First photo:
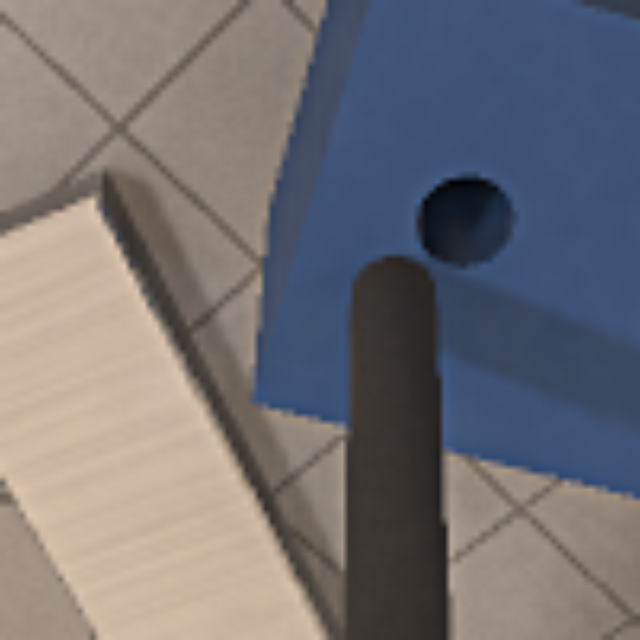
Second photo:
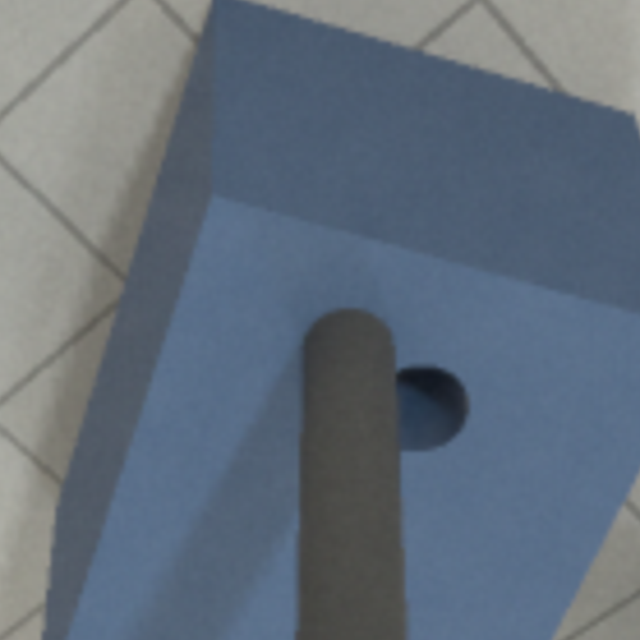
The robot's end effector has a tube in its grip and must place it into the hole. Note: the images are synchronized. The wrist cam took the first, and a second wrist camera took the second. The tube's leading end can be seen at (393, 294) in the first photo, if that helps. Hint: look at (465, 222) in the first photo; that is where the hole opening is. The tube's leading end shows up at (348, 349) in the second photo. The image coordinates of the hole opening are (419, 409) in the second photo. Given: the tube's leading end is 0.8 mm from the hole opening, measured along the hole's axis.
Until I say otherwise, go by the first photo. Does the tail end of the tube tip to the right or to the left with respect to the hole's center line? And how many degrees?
0.6° left

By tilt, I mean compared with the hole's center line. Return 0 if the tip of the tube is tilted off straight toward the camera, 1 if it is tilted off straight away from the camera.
0

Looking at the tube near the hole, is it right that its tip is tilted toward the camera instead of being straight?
Yes

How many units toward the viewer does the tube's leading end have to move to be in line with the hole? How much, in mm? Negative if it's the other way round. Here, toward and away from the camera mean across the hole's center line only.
5.1

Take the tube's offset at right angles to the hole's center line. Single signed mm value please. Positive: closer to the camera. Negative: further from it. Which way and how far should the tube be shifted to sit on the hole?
5.1
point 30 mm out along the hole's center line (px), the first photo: (484, 420)
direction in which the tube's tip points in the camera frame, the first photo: [0.07, -0.65, 0.76]
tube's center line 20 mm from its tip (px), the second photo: (350, 501)
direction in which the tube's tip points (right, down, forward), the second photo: [0.07, -0.65, 0.76]
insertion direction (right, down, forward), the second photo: [0.03, -0.66, 0.75]
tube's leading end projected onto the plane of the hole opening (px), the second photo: (348, 344)
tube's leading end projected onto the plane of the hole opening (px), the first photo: (393, 290)
